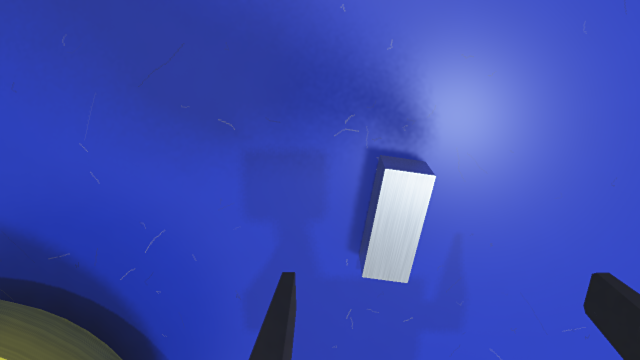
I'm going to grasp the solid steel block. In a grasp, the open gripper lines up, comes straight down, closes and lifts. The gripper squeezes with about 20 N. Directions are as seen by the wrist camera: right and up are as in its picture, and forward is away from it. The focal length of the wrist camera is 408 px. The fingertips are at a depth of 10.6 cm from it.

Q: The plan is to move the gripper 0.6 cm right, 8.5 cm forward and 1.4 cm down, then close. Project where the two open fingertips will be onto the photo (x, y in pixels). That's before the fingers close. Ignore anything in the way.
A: [318, 269] and [479, 270]

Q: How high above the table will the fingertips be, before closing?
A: 1.1 cm

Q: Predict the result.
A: It's held firmly, and lifts cleanly.
